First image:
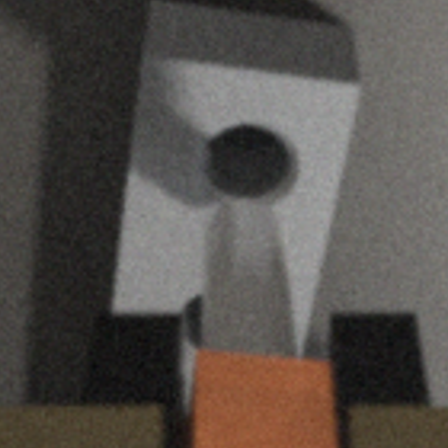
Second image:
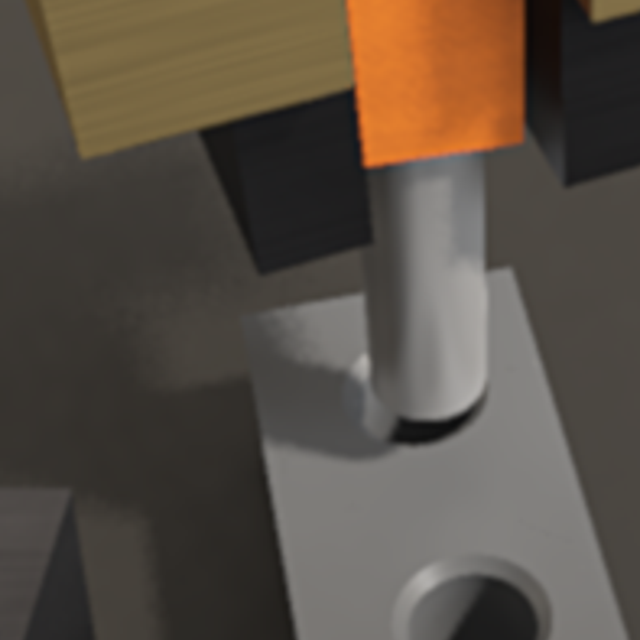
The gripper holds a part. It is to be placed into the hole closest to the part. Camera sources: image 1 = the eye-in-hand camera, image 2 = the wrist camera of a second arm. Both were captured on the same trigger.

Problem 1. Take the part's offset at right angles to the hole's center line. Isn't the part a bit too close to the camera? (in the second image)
Yes
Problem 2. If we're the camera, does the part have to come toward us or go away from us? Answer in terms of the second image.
away from us
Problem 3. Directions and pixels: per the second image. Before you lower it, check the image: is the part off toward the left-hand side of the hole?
No
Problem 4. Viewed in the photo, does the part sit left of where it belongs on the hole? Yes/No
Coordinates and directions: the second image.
No
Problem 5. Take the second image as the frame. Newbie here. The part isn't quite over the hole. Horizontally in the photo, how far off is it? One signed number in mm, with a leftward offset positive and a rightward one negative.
-1.3 mm
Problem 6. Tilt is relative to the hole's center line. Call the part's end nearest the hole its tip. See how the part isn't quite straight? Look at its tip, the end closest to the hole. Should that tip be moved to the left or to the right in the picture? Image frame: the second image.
Right
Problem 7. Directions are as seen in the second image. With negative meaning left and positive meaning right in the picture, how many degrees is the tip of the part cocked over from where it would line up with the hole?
-2°
